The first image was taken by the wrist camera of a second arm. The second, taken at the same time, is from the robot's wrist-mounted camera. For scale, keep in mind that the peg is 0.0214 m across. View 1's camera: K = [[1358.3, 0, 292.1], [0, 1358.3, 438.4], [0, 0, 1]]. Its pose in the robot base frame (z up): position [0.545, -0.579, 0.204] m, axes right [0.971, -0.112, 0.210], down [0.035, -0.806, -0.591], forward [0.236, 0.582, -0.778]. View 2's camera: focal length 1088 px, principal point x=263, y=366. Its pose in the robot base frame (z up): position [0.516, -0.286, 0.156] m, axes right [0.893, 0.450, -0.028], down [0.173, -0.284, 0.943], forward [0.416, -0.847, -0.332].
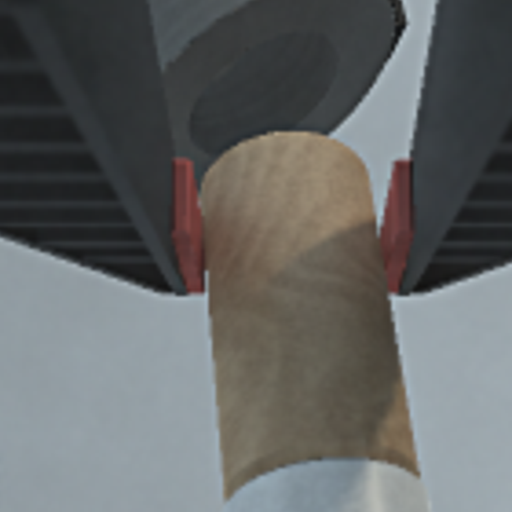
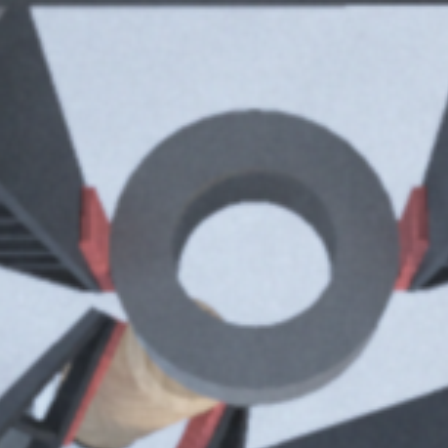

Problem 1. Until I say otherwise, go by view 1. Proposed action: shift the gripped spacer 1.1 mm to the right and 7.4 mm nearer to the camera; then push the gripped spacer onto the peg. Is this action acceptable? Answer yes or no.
No. Tilt the gripped spacer's tail end 23° to the right and 13° further from the camera, pivoting on its leading end. Then make that move, and guide it straight on.
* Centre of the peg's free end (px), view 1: x=283, y=181
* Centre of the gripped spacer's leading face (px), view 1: x=264, y=95
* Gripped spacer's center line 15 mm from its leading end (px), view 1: x=213, y=18
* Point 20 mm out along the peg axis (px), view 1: x=269, y=69
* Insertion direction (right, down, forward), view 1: [0.10, 0.85, -0.53]
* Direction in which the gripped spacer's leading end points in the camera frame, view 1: [0.49, 0.81, -0.31]
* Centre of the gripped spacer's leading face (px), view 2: x=254, y=274
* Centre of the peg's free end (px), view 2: x=188, y=350
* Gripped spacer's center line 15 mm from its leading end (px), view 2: x=254, y=246
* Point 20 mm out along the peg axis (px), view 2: x=237, y=322
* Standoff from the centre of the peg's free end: 22.9 mm
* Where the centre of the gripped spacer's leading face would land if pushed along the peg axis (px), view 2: x=197, y=311
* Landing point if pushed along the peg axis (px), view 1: x=279, y=221
